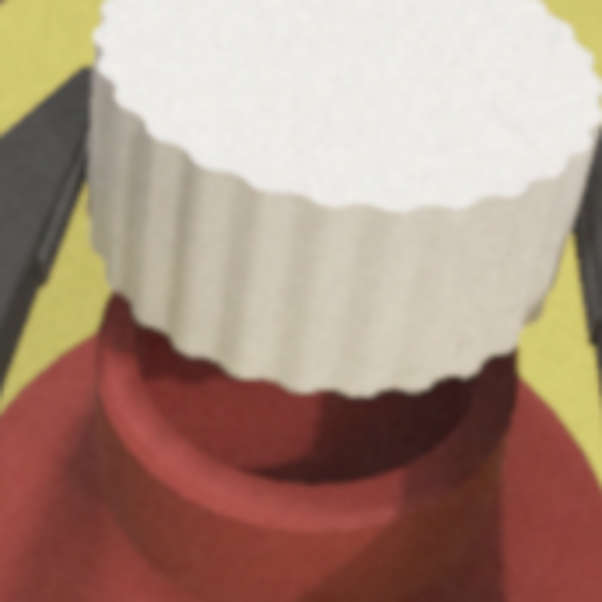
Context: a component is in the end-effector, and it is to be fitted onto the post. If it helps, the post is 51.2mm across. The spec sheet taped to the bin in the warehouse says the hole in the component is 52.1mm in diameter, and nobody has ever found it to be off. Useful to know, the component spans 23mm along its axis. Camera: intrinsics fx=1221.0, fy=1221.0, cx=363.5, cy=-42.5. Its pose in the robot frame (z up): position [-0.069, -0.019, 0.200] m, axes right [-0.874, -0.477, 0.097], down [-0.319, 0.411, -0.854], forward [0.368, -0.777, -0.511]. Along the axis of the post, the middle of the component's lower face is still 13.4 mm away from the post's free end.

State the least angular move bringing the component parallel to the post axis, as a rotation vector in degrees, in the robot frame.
[-4, 1, 0]

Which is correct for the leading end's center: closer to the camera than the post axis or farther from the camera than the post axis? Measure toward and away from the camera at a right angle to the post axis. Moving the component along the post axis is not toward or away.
farther

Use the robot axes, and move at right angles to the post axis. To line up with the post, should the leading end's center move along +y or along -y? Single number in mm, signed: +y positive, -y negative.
5.8

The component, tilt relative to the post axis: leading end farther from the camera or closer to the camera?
closer

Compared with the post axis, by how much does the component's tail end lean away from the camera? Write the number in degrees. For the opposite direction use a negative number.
4

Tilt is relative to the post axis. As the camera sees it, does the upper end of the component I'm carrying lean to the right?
Yes

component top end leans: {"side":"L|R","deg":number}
{"side":"R","deg":3}

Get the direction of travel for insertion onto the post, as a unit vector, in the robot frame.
[0.00, 0.00, -1.00]

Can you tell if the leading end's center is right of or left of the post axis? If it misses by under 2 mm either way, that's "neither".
neither

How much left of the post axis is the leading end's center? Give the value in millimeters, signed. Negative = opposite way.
-0.2

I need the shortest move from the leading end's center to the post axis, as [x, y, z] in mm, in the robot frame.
[-2.6, 5.8, 0.0]

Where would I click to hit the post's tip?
[311, 331]

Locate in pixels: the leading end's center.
[326, 212]

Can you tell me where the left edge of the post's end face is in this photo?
[108, 310]

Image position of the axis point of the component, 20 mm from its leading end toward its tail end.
[349, 72]

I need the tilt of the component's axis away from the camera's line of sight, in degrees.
51 degrees

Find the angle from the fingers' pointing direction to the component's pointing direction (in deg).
92 degrees

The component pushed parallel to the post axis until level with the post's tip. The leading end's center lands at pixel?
[317, 292]

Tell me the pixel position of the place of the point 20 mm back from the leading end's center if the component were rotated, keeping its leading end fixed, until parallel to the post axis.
[340, 77]
